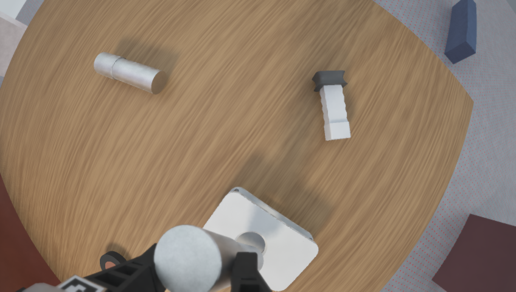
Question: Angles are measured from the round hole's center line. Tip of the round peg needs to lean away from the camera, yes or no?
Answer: No
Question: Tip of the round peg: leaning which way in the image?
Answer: Right
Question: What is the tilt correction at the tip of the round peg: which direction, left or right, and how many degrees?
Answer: Left, 13°
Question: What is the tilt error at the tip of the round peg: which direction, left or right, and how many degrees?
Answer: Right, 13°
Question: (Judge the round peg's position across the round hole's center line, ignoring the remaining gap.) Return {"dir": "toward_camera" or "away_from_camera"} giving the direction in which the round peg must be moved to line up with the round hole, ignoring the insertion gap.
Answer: {"dir": "toward_camera"}
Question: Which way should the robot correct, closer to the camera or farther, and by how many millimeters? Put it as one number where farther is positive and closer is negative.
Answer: -6 mm
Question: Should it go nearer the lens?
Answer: Yes
